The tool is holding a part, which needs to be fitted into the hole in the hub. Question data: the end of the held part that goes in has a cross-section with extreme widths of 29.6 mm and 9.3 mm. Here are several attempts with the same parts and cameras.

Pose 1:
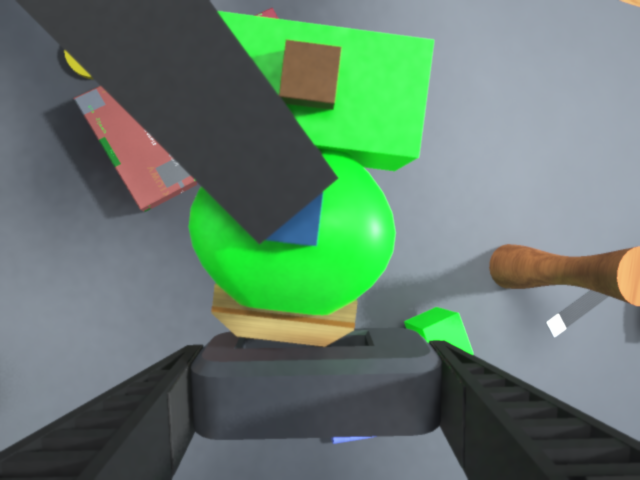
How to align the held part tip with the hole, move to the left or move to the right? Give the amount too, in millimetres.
Right, 5.2 mm
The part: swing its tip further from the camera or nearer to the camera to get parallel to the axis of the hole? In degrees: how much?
Further, 3°
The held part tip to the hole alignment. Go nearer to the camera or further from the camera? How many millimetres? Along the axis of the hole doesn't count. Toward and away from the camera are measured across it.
Further, 9.8 mm
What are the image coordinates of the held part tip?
[281, 337]
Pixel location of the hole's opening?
[304, 338]
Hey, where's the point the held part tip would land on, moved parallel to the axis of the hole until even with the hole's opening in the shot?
[282, 354]

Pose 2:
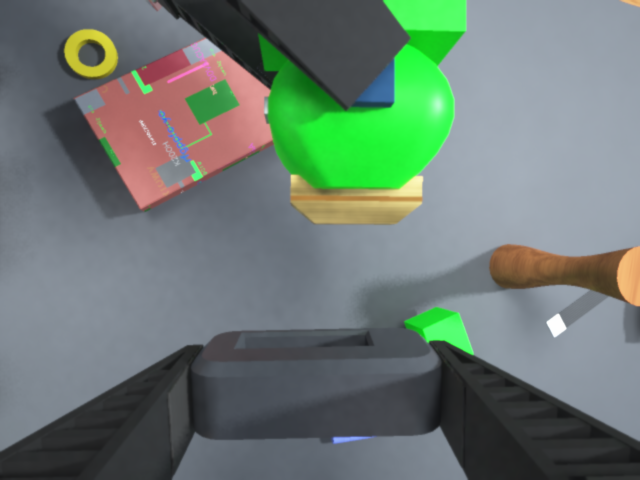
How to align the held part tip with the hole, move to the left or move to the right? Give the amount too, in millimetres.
Left, 12.1 mm
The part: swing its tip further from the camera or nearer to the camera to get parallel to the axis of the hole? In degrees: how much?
Further, 7°
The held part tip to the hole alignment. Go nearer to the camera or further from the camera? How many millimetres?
Nearer, 0.6 mm
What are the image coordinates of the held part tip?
[354, 224]
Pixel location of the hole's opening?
[304, 338]
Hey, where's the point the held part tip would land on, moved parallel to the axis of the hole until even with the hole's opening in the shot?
[355, 337]

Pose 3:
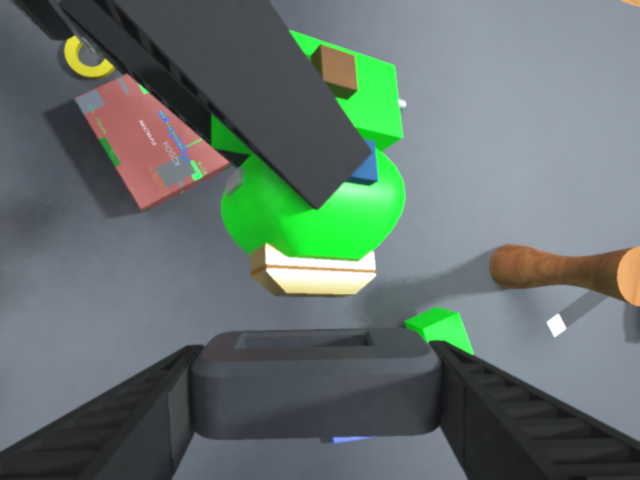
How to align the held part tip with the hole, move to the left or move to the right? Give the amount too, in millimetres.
Left, 3.0 mm
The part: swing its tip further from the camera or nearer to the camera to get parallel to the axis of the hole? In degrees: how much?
Further, 21°
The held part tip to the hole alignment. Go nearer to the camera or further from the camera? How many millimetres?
Nearer, 1.5 mm
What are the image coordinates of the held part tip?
[316, 295]
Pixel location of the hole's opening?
[304, 338]
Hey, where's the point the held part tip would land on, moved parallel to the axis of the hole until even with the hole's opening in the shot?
[317, 336]

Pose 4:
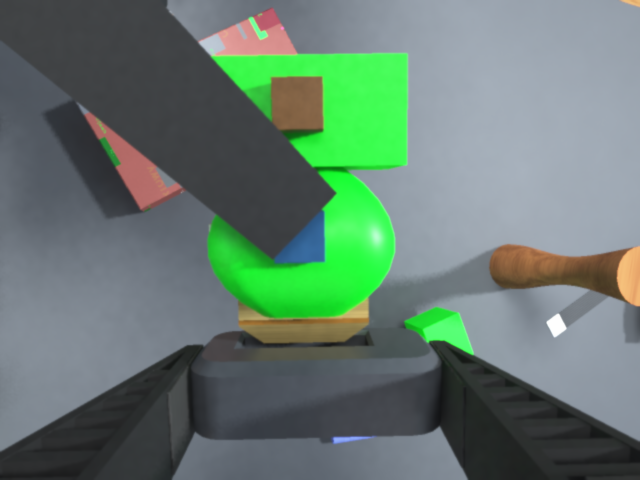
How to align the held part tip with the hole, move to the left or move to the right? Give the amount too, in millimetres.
0.0 mm
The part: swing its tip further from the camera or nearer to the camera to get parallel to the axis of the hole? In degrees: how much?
0°
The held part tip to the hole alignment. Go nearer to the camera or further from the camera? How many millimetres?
0.0 mm
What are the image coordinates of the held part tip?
[304, 338]
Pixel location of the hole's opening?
[304, 338]
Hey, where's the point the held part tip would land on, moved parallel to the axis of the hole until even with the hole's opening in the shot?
[304, 338]
